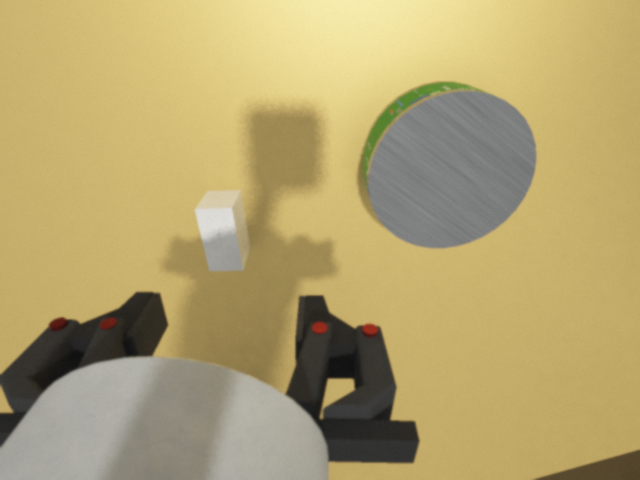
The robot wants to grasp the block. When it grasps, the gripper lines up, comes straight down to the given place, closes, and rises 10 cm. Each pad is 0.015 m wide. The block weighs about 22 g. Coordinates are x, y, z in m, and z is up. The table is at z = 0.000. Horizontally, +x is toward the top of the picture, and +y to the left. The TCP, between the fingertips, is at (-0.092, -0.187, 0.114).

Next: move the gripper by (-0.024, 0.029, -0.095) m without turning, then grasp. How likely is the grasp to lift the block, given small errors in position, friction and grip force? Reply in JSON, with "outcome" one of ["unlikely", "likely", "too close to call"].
{"outcome": "likely"}

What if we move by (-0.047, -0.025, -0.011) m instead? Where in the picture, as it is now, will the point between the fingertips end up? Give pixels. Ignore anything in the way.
(306, 374)

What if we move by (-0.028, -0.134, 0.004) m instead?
(587, 374)
